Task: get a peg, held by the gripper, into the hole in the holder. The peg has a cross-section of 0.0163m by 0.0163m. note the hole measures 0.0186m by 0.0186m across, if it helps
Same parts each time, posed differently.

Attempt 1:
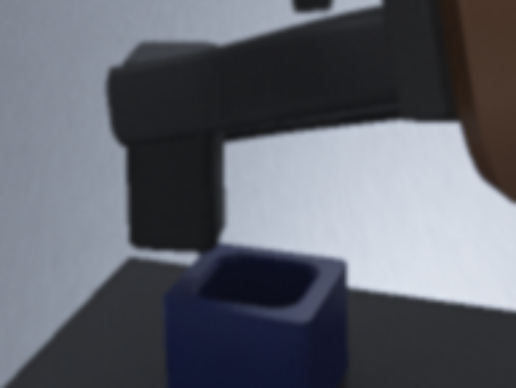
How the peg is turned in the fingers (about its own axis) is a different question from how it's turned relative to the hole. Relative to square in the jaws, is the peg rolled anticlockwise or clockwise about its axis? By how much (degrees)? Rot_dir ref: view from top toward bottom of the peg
Anticlockwise, 15°

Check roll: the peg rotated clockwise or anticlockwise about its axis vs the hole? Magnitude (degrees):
Anticlockwise, 11°

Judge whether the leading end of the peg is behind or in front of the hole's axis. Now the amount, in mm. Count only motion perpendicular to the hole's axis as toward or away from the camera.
Behind, 4.1 mm

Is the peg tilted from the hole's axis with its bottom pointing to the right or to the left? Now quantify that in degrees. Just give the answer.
Left, 1°

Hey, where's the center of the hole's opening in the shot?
(256, 280)

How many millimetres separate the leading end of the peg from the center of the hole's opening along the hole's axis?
7.0 mm

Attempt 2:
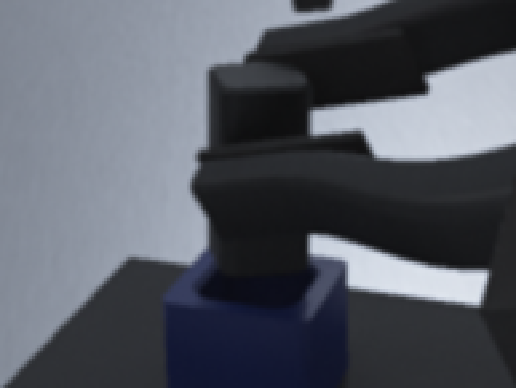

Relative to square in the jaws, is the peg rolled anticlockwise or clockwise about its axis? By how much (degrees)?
Anticlockwise, 32°

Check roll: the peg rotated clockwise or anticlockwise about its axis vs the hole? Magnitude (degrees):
Anticlockwise, 31°

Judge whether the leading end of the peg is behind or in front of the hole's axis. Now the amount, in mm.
Behind, 1.0 mm

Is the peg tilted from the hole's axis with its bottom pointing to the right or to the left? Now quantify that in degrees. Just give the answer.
Left, 2°

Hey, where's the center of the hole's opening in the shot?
(256, 280)

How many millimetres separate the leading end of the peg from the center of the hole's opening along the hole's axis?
3.6 mm

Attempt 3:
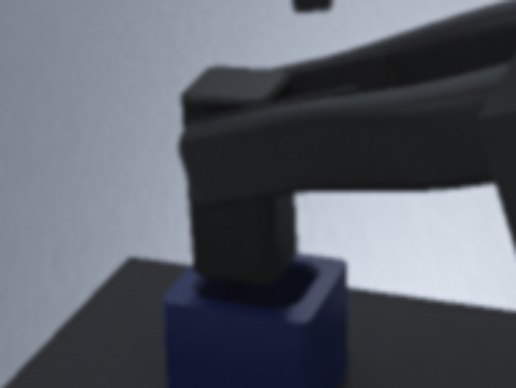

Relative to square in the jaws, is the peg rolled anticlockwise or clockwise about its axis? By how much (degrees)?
0°

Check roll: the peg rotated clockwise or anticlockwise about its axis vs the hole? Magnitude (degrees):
0°

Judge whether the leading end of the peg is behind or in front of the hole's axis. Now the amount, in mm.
Behind, 0.6 mm

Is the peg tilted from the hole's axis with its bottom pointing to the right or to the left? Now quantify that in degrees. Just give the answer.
Right, 1°

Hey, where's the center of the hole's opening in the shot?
(256, 280)

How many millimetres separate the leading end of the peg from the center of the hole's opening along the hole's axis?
3.0 mm

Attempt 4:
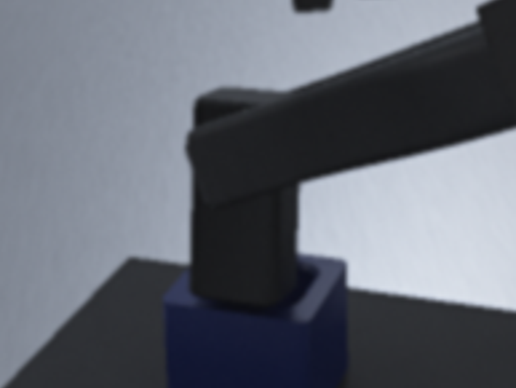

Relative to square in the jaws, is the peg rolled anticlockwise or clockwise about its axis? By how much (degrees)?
0°

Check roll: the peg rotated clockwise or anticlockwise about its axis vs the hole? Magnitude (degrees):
0°

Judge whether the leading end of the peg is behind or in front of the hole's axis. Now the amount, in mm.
In front, 7.8 mm

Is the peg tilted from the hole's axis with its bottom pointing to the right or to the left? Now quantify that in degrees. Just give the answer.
Left, 3°

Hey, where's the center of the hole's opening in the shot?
(256, 280)

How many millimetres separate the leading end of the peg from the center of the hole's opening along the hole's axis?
1.4 mm

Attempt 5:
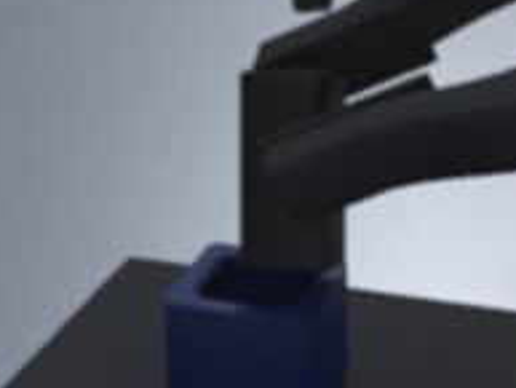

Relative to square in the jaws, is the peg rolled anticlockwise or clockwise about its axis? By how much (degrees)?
Clockwise, 22°

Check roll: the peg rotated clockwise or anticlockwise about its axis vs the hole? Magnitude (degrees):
Clockwise, 1°

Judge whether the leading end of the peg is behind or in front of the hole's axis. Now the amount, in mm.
In front, 1.9 mm

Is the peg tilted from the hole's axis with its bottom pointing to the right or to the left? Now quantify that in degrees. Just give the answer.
Left, 2°

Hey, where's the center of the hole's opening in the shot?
(256, 280)

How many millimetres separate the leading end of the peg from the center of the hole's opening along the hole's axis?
3.5 mm

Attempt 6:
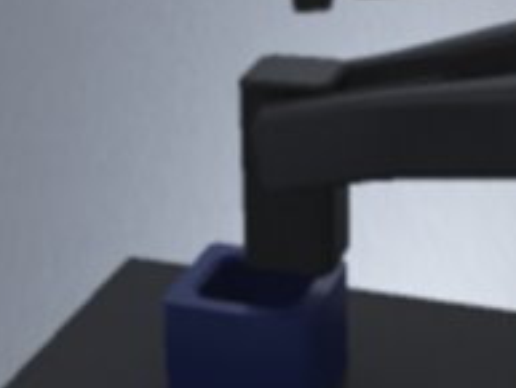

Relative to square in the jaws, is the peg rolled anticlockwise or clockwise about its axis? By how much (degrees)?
Clockwise, 8°

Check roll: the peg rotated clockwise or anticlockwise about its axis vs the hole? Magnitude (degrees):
Anticlockwise, 1°

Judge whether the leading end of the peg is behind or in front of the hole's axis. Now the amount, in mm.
In front, 3.1 mm

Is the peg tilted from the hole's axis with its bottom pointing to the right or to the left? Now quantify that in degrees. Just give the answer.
0°

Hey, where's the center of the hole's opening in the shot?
(256, 280)

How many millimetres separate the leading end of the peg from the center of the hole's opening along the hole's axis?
5.9 mm

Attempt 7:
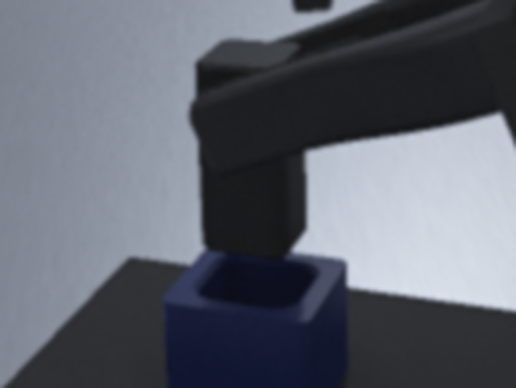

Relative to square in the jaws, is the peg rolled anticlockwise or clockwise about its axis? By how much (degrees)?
0°

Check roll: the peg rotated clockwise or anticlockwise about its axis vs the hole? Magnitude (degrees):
0°

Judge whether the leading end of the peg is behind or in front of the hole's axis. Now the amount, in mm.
0.0 mm

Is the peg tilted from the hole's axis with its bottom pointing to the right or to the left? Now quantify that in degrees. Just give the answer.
0°

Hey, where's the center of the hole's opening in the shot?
(256, 280)

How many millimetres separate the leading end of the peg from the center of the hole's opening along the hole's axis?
8.0 mm

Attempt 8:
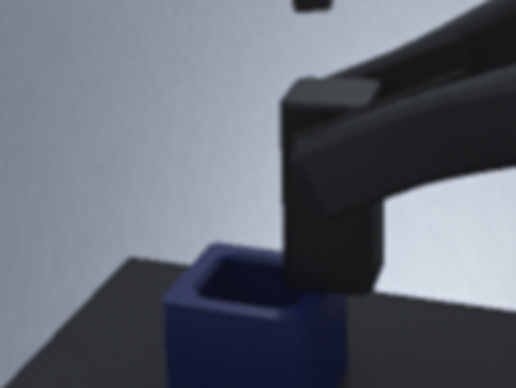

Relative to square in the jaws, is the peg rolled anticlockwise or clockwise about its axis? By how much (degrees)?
Clockwise, 9°

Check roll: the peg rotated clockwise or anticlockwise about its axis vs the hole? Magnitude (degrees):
Anticlockwise, 4°

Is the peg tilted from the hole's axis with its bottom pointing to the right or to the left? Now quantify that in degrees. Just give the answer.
0°

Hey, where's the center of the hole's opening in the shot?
(256, 280)

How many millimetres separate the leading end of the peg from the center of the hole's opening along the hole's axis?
0.3 mm
